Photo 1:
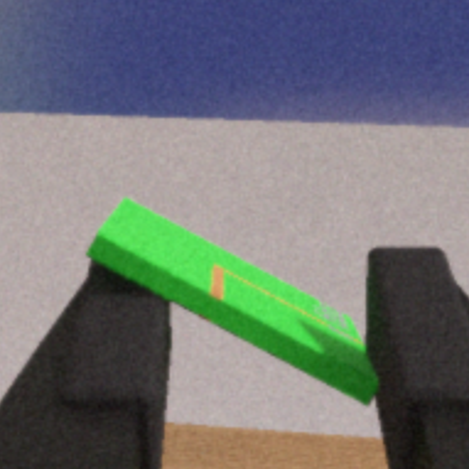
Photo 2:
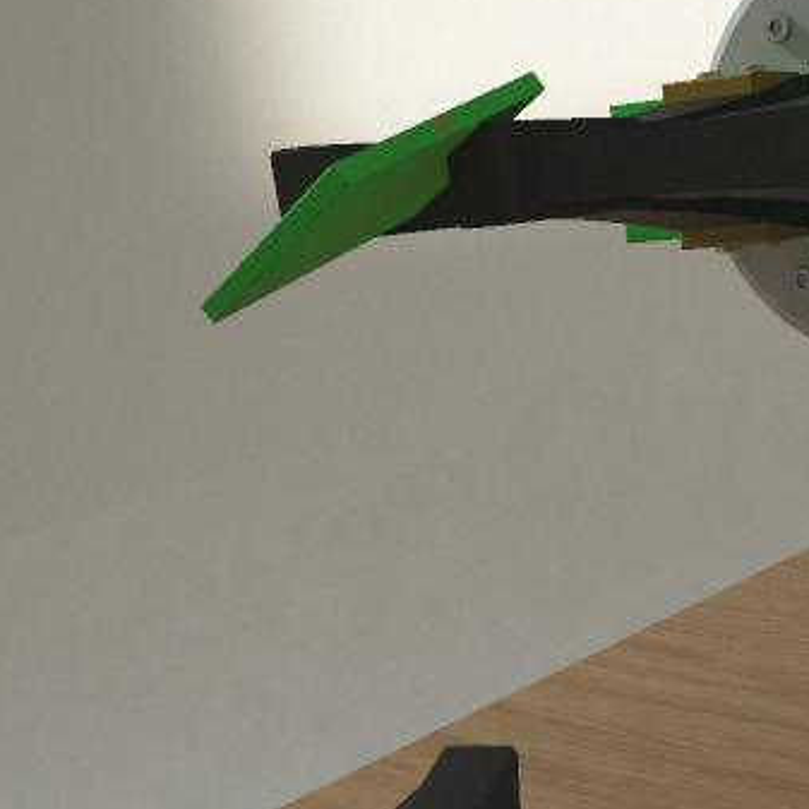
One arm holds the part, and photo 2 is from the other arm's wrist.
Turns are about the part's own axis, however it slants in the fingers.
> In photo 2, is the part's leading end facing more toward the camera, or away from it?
Toward
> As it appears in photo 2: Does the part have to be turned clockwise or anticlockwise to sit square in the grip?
Clockwise
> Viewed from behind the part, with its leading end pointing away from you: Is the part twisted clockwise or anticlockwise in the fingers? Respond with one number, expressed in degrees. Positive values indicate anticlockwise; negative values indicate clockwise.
-28.1
